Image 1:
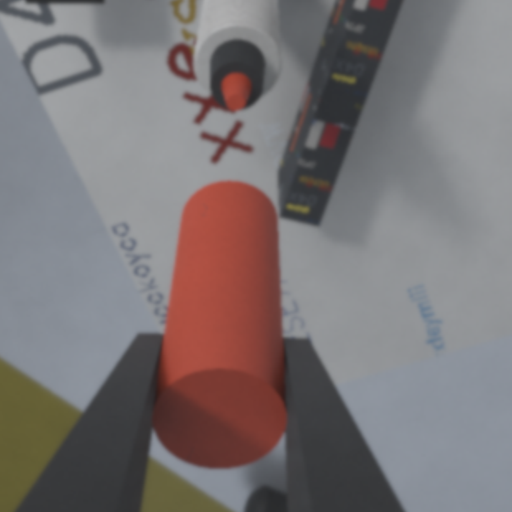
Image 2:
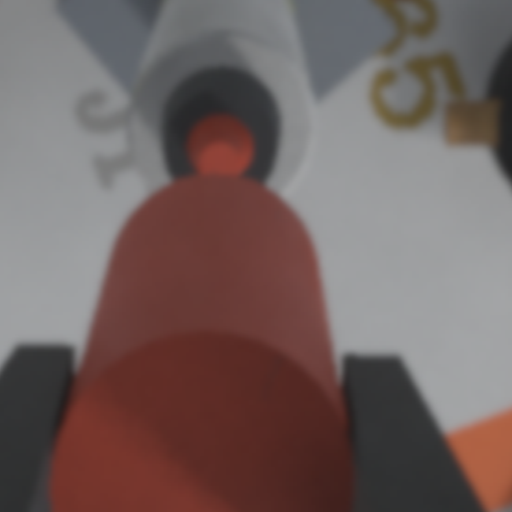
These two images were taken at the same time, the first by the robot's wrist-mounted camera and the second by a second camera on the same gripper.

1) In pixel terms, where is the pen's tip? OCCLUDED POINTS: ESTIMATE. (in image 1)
(235, 102)
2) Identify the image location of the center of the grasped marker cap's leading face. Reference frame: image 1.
(229, 221)
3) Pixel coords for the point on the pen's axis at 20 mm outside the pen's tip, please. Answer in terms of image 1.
(233, 146)
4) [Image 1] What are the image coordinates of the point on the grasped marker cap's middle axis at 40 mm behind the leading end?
(220, 402)
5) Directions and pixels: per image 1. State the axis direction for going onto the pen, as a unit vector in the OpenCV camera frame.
[-0.03, -0.39, 0.92]
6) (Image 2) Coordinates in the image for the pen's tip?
(219, 163)
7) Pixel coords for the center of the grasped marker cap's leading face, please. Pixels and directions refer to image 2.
(213, 280)
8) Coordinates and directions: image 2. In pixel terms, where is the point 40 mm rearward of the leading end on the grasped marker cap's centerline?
(204, 465)
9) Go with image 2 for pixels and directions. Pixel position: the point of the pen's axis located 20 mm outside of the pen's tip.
(217, 206)
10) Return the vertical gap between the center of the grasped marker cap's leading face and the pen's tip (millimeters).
46.0 mm
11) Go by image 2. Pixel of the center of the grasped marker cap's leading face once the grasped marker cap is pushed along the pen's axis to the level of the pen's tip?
(219, 163)
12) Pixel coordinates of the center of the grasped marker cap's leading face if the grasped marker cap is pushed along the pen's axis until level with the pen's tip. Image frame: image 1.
(235, 102)
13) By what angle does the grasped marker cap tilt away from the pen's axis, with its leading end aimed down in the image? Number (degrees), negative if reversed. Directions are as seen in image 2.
0.0
